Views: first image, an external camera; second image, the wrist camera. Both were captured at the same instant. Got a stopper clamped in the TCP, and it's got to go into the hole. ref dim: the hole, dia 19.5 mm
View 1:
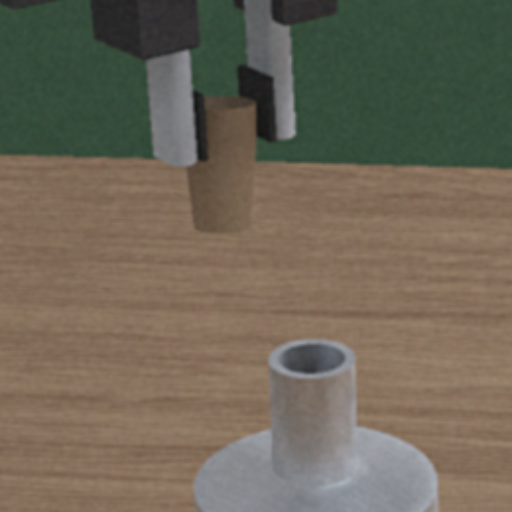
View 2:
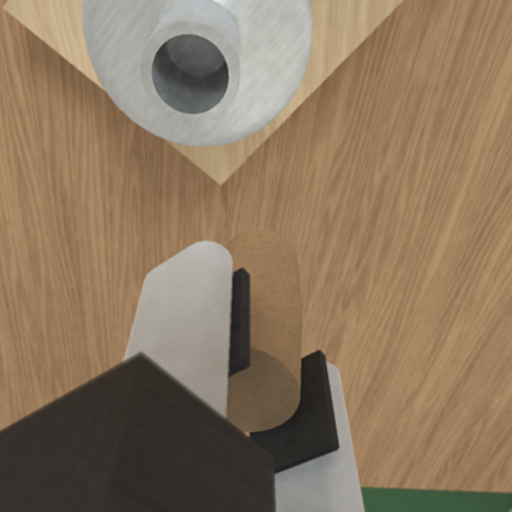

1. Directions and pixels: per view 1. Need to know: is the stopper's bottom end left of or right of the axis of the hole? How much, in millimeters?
23.7 mm left
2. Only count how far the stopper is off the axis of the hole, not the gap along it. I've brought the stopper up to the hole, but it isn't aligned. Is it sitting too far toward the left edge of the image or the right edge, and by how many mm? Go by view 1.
The left edge, 23.7 mm
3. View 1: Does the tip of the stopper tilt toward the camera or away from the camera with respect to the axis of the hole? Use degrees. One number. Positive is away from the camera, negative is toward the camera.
-9
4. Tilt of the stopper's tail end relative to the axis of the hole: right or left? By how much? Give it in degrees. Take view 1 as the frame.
1° right
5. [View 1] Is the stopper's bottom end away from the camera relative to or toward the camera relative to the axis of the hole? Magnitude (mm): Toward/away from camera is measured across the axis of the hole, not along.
14.6 mm toward
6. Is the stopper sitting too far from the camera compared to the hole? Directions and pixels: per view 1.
No
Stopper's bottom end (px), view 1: (222, 226)
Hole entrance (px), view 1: (311, 358)
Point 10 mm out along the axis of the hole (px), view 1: (310, 327)
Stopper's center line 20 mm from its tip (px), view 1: (220, 155)
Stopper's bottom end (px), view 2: (260, 260)
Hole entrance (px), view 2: (190, 75)
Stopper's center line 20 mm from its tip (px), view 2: (247, 326)
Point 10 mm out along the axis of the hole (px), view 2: (187, 88)
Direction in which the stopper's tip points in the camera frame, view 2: [0.14, -0.60, 0.79]
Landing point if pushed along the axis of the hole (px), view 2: (253, 159)
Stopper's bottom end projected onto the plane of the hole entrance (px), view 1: (229, 385)
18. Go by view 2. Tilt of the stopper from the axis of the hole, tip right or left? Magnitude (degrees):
9° right
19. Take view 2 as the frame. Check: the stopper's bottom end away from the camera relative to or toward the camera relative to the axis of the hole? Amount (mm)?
21.7 mm away
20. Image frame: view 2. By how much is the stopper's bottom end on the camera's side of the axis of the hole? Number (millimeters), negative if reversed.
-21.7
